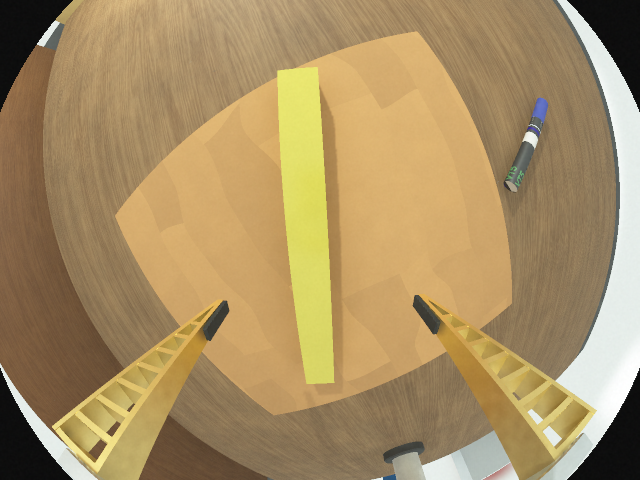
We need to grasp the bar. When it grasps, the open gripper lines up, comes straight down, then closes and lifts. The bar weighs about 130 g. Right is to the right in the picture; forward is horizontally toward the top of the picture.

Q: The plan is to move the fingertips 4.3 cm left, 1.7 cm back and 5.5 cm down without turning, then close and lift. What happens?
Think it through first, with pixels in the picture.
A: Open fingertips: [208, 284] and [322, 285]
Their height above the table: 1.4 cm
Way in: a finger hits the bar at [325, 286].
Answer: A finger hits the bar on the way in.

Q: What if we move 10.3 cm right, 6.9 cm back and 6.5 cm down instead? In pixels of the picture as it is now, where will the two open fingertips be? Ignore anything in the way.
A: [382, 331] and [463, 317]

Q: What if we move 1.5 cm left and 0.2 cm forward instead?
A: [203, 300] and [386, 299]
